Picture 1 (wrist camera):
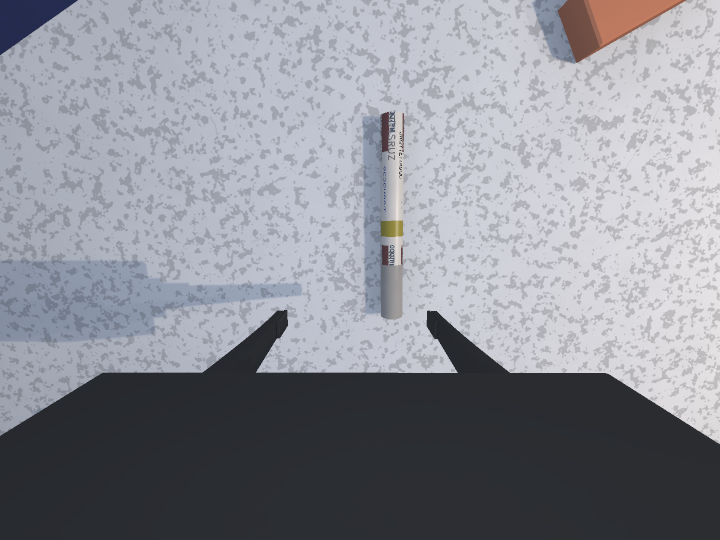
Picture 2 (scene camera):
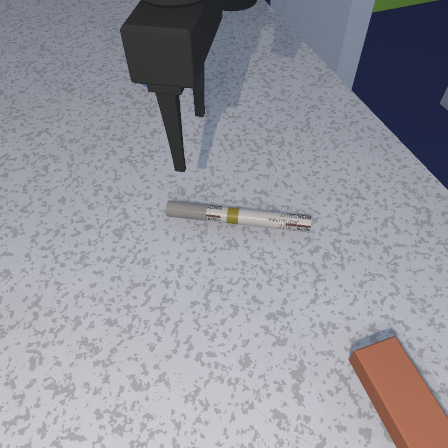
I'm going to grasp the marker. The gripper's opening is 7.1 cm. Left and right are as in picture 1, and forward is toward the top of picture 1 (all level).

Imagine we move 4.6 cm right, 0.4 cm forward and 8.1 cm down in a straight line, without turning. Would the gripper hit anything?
Yes.
